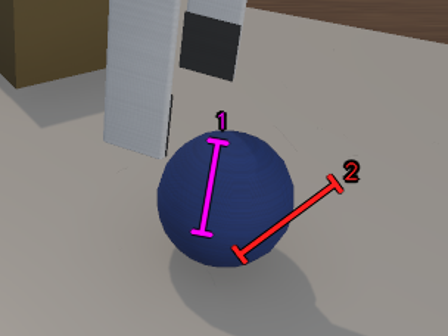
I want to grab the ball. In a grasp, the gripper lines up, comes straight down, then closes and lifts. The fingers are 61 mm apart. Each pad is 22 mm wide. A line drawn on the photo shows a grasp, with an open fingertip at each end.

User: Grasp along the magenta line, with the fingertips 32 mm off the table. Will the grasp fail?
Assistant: No.
